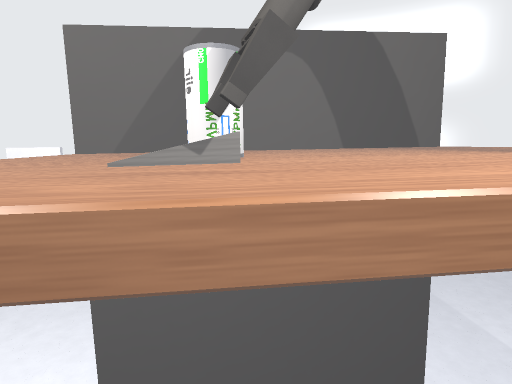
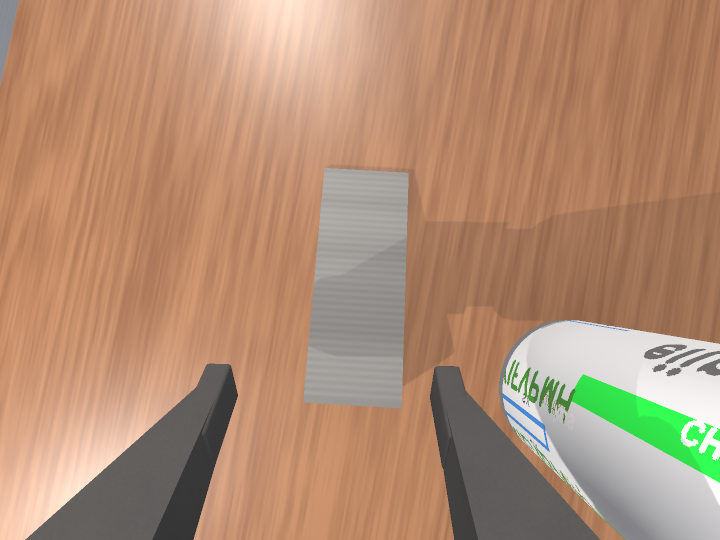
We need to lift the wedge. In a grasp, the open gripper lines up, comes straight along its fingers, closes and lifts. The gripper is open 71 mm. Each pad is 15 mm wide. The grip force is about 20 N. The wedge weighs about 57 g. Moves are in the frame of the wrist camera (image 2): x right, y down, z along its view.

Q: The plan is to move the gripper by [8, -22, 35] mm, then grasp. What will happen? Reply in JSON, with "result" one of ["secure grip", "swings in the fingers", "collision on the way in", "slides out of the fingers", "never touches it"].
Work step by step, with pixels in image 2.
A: Open fingertips: [277, 309] and [435, 311]
Their height above the table: 13 mm
Way in: clear.
The fingers overlap it by 16 mm from their tips.
Width at the pads: 41 mm
Once gripped, the pads press on it head-on.
Weight: about 57 g
Center of mass: [358, 309]
The pads can hold that.
Answer: {"result": "secure grip"}

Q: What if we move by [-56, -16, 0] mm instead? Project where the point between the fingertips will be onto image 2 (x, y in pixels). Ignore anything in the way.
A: [177, 336]

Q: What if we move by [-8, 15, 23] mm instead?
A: [318, 400]

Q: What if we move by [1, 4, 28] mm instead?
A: [338, 371]

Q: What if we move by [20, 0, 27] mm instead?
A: [384, 363]

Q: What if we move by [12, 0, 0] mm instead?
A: [365, 381]

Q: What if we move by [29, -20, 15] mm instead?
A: [407, 321]
